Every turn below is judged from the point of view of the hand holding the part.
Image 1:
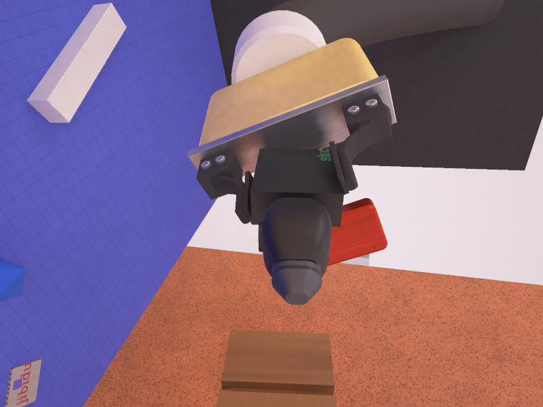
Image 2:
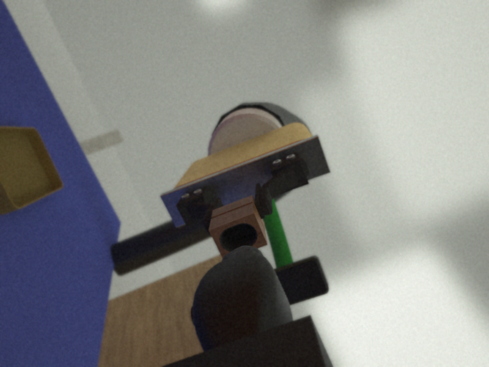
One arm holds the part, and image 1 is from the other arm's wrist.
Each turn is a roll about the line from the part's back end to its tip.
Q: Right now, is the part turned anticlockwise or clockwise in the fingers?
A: Anticlockwise
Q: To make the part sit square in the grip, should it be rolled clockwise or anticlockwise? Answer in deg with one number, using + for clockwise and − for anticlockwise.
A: 22
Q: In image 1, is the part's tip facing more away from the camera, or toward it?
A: Toward
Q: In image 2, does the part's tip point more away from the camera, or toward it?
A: Away
